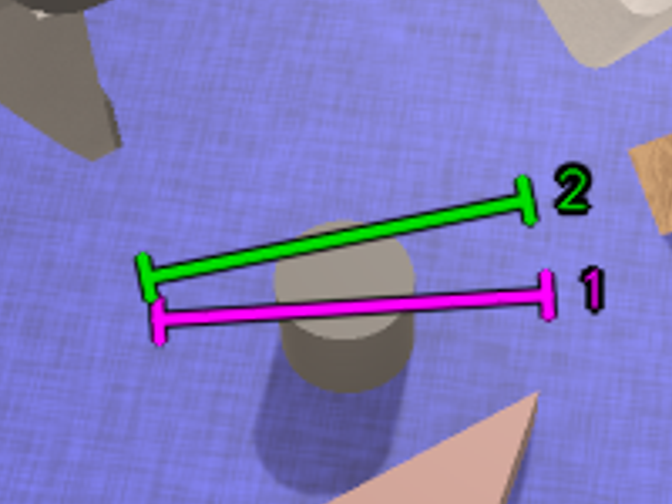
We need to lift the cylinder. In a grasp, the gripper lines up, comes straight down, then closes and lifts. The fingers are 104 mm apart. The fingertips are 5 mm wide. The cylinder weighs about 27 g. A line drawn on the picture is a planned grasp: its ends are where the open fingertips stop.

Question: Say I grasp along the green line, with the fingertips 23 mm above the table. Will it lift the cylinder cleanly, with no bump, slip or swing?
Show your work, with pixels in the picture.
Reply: Open fingertips: (146, 277) and (526, 200)
Way in: clear.
The fingers overlap it by 5 mm from their tips.
They only catch its edge, so the first finger pushes it aside.
Answer: No.
